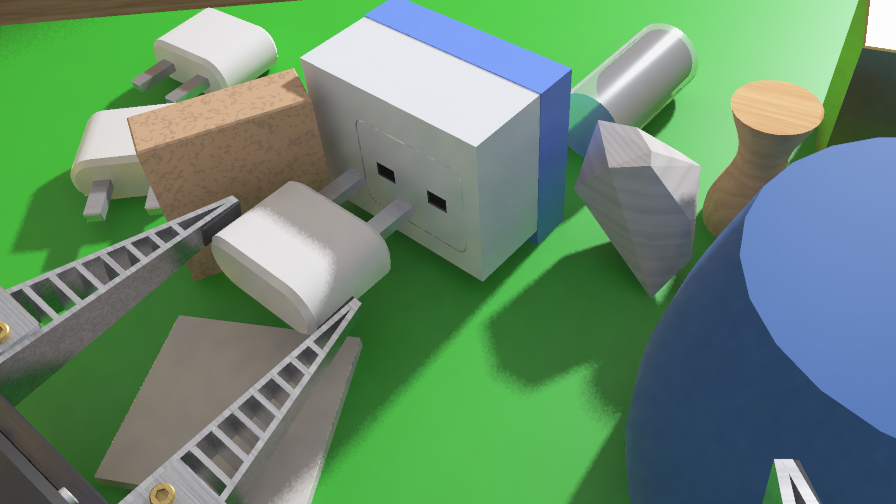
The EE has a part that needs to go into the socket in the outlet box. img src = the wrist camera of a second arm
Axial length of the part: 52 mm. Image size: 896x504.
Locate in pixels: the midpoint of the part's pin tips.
(383, 189)
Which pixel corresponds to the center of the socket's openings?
(410, 186)
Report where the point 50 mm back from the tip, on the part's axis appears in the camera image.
(263, 284)
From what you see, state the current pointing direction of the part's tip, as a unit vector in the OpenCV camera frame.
[0.66, -0.58, 0.48]
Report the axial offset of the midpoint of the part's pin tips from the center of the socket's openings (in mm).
5.1 mm
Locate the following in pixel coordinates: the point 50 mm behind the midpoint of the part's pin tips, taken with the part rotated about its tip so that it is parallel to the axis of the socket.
(263, 284)
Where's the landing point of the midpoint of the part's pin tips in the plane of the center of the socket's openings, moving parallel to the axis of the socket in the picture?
(394, 181)
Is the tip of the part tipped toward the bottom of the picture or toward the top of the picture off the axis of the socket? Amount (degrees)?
0°
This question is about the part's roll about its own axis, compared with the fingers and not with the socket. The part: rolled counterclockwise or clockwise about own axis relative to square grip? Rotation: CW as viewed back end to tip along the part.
Counterclockwise
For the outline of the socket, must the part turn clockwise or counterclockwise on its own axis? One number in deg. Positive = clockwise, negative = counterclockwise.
0
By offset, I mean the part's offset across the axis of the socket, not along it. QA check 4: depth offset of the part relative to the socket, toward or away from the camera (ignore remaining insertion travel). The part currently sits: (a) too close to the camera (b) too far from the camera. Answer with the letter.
b
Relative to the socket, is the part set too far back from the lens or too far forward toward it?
Too far back from the lens, 6.2 mm.
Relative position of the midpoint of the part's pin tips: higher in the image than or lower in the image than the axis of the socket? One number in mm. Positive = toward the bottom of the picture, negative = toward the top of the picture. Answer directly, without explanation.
-4.7
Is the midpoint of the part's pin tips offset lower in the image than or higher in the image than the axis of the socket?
Higher
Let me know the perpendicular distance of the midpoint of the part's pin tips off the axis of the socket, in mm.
7.8 mm
